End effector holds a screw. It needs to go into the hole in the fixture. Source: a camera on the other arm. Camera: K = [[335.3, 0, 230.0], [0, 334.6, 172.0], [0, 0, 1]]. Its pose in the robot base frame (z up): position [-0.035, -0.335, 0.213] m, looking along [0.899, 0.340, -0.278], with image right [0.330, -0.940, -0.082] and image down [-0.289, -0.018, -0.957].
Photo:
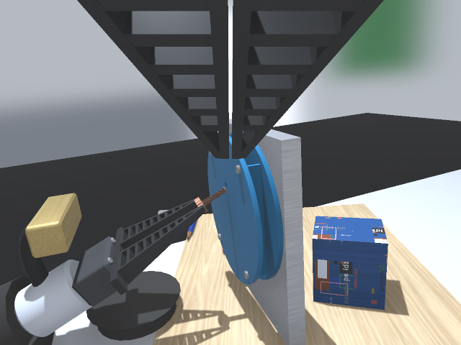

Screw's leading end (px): (225, 189)
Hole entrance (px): (225, 185)
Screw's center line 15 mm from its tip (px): (210, 199)
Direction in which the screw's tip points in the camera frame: [0.84, -0.54, 0.07]
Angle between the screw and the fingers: 0 deg
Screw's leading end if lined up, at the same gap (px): (224, 185)
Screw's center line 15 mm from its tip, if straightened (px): (208, 192)
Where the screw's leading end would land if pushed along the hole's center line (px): (226, 189)

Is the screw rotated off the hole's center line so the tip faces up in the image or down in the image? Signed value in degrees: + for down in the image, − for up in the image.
-22

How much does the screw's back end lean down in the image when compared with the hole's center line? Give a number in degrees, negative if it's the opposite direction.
+22

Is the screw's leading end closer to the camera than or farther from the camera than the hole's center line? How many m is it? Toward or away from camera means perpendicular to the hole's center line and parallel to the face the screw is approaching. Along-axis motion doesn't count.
Can't tell exactly from this view: probably between 0.0030 m closer and 0.0110 m farther. A closer look or another angle would help.

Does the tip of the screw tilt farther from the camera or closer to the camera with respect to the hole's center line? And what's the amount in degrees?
Can't tell exactly from this view: somewhere between 27 deg closer and 5 deg farther. A closer look or another angle would help.

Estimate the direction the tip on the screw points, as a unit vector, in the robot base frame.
[0.50, -0.75, 0.43]

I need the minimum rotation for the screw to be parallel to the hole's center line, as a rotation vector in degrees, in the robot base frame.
[20, 16, 4]

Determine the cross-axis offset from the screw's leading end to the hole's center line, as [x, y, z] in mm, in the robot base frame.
[1.6, 1.2, 3.0]

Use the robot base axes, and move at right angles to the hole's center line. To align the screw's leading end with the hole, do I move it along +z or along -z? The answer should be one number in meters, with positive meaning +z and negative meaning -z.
+0.0030
